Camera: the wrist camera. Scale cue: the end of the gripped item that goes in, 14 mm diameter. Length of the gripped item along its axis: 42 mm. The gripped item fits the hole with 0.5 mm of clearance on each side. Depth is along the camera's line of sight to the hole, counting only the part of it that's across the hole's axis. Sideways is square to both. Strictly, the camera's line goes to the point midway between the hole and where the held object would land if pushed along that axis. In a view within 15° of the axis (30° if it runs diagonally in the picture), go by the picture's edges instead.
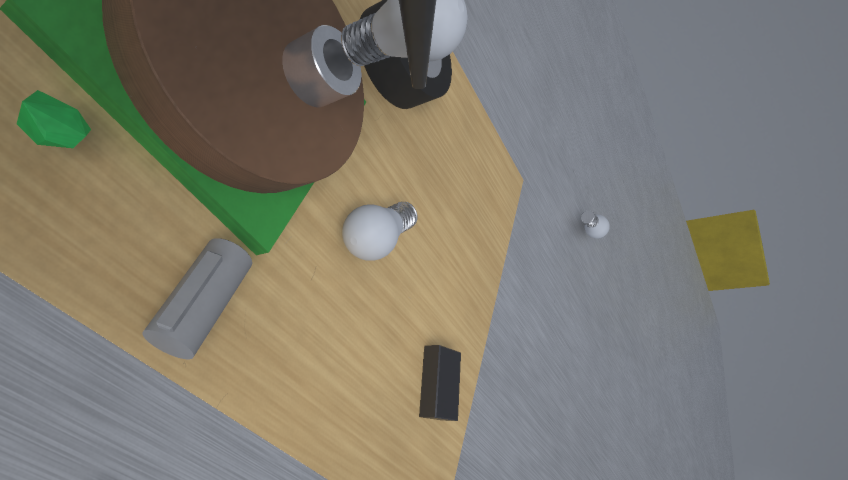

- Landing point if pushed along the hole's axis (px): [328, 59]

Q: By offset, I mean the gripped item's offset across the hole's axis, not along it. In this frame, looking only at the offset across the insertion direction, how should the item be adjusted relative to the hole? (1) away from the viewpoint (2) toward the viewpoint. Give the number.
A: 1

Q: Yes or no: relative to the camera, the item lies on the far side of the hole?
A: No
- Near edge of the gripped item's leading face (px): [343, 51]
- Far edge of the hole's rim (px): [349, 54]
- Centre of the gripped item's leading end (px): [354, 45]
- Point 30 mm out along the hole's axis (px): [405, 27]

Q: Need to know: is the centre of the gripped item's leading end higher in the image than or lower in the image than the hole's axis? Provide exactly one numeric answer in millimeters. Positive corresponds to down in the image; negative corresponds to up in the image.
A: -1.8
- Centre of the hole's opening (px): [338, 60]
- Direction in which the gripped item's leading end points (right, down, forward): [-0.82, 0.06, 0.57]

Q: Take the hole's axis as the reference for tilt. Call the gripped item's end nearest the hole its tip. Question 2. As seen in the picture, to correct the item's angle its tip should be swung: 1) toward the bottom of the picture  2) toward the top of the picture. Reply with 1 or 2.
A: 1

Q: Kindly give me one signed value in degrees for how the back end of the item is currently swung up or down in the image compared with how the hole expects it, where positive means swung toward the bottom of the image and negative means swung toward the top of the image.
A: +4°

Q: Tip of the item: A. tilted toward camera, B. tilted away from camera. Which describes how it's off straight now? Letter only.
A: B
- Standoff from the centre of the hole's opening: 12.3 mm
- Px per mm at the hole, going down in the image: 3.0
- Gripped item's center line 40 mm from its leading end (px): [456, 7]
